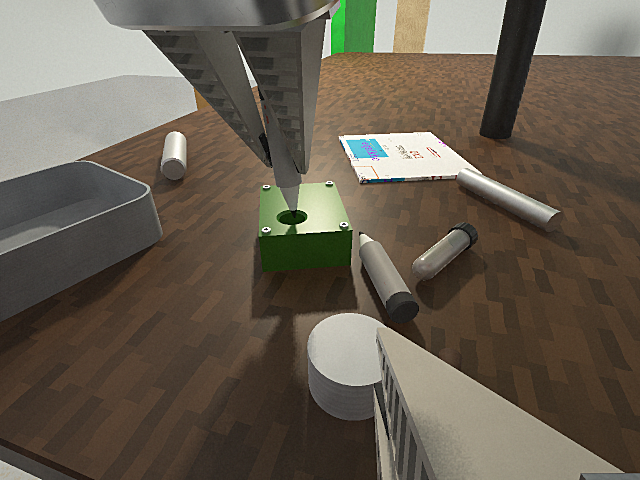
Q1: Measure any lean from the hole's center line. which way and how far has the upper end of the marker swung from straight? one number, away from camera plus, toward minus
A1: +4.0°
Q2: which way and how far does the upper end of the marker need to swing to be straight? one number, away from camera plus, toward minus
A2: -4.0°
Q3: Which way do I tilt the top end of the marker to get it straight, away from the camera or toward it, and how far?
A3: Toward the camera, 4.0 degrees
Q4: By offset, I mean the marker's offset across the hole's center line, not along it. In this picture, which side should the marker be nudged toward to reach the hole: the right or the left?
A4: It should be nudged toward the left.
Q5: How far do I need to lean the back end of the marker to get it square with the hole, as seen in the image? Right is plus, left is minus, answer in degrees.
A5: 6.3°
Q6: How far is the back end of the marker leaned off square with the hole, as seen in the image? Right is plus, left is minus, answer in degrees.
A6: -6.3°
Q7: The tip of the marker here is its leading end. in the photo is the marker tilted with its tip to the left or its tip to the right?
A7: right
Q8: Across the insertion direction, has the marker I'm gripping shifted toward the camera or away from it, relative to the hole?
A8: It has shifted toward the camera.
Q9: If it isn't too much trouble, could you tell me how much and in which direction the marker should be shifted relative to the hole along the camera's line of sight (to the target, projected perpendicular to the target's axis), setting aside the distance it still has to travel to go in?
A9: 4.4 mm away from the camera
